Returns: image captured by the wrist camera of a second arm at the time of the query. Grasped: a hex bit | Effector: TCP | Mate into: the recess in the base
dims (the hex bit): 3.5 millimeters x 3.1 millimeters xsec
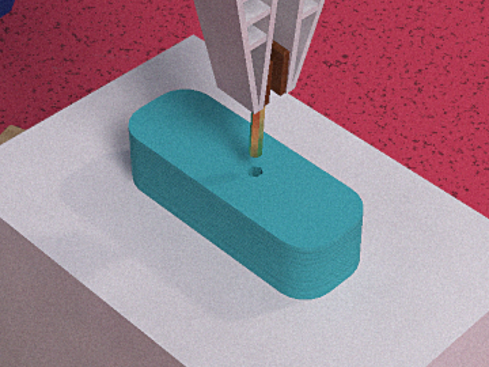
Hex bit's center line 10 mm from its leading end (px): x=257, y=123

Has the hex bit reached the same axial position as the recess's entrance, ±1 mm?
No
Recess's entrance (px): x=254, y=171
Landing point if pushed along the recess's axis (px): x=255, y=171

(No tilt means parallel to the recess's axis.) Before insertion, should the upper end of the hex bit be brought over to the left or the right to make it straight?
left

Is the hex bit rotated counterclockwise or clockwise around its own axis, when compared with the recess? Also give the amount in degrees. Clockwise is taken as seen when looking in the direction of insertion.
Can't tell exactly from this view: probably between 25.0° clockwise and 9.0° counterclockwise. A closer look or another angle would help.
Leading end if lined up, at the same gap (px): x=254, y=154
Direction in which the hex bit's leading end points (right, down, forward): [-0.09, 0.79, 0.61]
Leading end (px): x=255, y=154
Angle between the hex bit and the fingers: 5.9°
